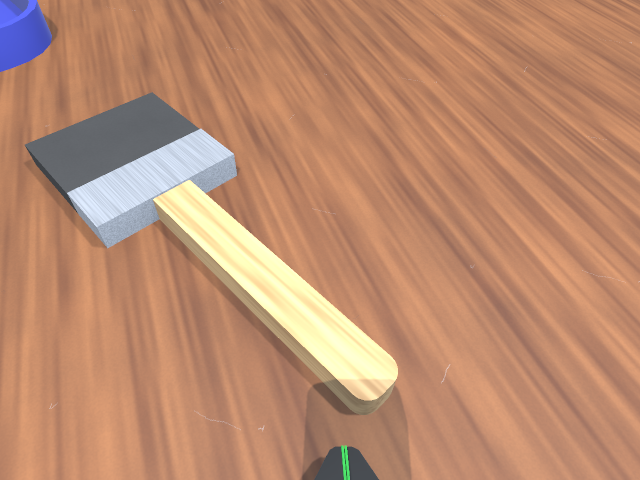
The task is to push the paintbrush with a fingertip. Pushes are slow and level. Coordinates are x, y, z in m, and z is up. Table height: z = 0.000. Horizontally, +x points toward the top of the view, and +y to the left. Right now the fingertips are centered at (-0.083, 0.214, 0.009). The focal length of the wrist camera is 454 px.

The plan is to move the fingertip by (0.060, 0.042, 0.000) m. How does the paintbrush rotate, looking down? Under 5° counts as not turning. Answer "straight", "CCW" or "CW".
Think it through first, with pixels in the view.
The push goes from (343, 451) to (225, 277).
In the view, it goes mostly up.
The center of mass is at (171, 196). Projected to the push's height, it's at (170, 192).
The push's line passes through the center of mass.
Pushing up, through the center of mass, slides it with almost no turn.
Answer: straight

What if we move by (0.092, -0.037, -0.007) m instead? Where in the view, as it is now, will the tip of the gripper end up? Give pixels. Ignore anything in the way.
(420, 229)
